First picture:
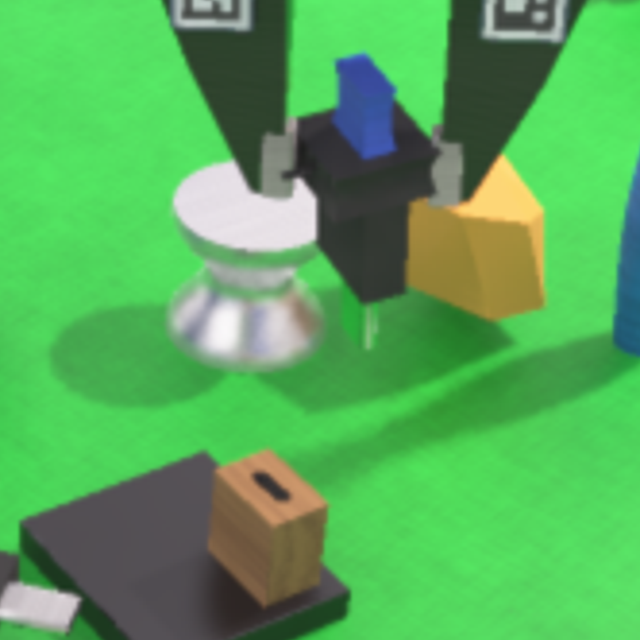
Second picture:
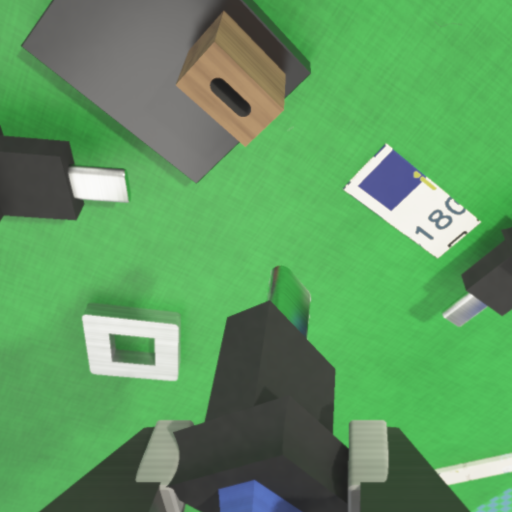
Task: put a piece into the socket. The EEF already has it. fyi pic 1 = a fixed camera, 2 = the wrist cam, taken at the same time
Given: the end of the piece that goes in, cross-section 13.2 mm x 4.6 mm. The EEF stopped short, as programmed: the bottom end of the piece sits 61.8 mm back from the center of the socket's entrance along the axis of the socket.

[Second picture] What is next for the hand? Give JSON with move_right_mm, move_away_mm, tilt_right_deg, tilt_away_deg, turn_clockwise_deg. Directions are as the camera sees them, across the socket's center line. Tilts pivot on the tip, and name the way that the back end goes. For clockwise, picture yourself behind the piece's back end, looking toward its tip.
{"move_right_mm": -19.9, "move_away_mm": -14.0, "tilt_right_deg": 4, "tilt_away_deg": -4, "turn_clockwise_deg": -12}
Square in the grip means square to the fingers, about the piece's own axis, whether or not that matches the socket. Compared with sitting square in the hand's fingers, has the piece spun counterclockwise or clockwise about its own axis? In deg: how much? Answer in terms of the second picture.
29° counterclockwise
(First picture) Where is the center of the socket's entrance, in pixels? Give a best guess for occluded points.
[271, 486]
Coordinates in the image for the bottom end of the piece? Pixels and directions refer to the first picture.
[358, 333]
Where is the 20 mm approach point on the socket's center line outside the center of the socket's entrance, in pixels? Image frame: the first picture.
[278, 423]
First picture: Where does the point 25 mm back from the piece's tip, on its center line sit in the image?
[360, 244]
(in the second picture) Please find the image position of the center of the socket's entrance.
[230, 97]
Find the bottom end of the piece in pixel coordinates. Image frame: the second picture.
[291, 283]
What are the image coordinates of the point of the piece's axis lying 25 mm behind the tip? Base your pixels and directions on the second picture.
[281, 369]
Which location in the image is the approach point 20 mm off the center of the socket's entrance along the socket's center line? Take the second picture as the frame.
[224, 130]
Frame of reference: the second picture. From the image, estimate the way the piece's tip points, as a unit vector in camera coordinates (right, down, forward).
[0.01, -0.75, 0.66]
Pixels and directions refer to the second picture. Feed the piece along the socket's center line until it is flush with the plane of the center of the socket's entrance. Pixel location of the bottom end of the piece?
[293, 152]
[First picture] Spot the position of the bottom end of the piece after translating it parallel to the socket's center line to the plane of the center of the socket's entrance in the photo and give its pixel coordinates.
[331, 540]
